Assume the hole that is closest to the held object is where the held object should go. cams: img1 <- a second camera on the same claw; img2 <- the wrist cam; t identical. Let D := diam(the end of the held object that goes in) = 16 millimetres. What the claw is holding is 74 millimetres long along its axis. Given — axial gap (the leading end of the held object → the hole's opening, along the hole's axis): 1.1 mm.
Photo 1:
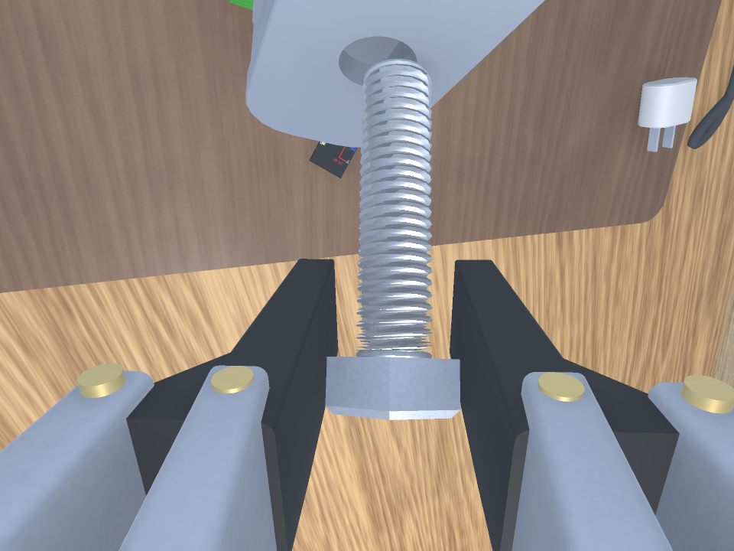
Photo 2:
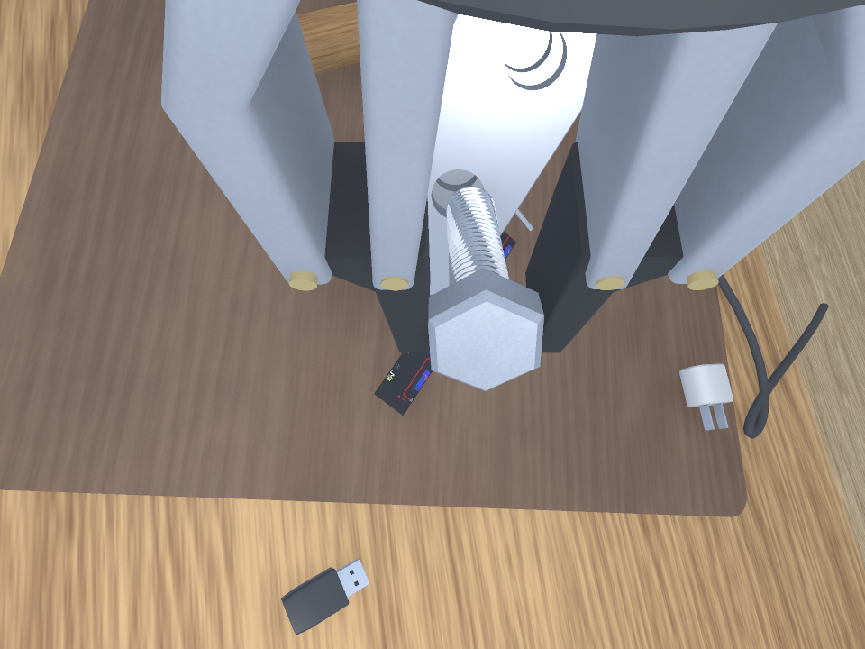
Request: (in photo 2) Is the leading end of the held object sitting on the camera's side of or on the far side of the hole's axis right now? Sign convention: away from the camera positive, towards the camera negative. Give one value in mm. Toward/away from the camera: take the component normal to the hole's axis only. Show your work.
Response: Photo 2: tip at (470, 207), hole at (457, 195)
Photo 1: tip at (396, 79), hole at (377, 64)
Let g be the gap along the axis, d the offset away from photo 2's camera, and s the offset to the right in photo 2
s ≈ 3.8 mm
In photo 2 it looks 4.4 mm out along the axis: 0.39 g + 0.92 d - 0.02 s = 4.4
In photo 1 it looks 3.1 mm out along the axis: 0.81 g + 0.58 d - 0.09 s = 3.1
Solving: g = 1.1 mm, d = 4.4 mm
Answer: 4.4
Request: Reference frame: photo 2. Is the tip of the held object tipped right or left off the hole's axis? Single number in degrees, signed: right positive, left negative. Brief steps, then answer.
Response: Tip at (470, 207)
50 mm back along its center line: (479, 289)
If it were straight, that would be at (479, 289)
The difference has a component of 0.0 px left
At about 3.93 px/mm, that's 0.0 / 3.93 = 0.0 mm
Its tail end leans asin(0.0 / 50) = 0° that way
Answer: 0
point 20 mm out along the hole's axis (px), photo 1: (376, 147)
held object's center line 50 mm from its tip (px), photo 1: (394, 294)
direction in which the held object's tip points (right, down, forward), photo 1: [0.02, -0.98, 0.20]
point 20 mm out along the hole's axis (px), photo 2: (459, 222)
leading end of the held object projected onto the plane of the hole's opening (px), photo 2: (470, 206)
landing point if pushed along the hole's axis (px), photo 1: (396, 74)
